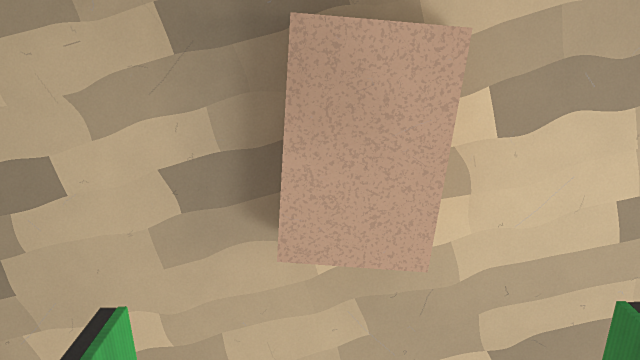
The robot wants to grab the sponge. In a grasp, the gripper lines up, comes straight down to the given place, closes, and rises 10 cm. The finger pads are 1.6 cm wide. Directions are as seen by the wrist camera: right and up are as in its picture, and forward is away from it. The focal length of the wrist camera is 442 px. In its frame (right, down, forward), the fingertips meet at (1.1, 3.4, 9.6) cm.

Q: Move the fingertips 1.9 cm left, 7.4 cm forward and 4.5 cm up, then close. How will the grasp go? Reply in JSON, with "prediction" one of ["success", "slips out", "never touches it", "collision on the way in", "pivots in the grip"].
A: {"prediction": "collision on the way in"}

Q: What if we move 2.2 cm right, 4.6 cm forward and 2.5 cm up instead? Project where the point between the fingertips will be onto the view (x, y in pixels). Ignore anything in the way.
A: (420, 205)

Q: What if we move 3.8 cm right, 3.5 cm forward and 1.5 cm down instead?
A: (484, 344)

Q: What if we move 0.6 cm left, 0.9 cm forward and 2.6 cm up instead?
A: (342, 210)

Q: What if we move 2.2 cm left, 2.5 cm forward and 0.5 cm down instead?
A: (279, 320)

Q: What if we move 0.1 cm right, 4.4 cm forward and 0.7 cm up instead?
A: (356, 263)

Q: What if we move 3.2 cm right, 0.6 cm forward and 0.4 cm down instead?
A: (507, 343)
